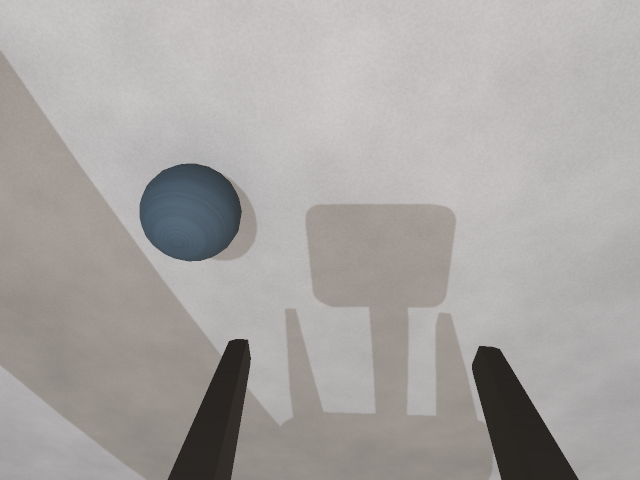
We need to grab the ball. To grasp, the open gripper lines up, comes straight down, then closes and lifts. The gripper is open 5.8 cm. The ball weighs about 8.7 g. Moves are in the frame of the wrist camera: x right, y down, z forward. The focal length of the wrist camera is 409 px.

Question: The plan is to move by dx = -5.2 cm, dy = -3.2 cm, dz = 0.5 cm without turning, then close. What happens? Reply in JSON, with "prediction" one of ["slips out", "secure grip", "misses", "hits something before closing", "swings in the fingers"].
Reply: {"prediction": "misses"}

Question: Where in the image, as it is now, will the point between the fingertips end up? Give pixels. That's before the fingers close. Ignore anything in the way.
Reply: (165, 228)
